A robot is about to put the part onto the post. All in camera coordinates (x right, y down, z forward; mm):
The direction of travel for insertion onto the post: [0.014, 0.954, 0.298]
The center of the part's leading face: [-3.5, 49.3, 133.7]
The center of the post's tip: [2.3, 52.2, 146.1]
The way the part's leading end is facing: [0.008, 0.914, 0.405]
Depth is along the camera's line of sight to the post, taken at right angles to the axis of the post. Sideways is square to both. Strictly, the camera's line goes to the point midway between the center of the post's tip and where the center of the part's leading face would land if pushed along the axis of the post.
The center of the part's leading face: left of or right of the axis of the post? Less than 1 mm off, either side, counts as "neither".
left

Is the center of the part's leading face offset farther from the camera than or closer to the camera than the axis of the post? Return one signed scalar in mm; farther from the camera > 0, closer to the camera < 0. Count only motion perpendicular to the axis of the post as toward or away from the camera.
-10.9

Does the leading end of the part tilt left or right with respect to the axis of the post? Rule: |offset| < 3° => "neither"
neither

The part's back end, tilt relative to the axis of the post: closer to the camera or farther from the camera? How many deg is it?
6.5° closer
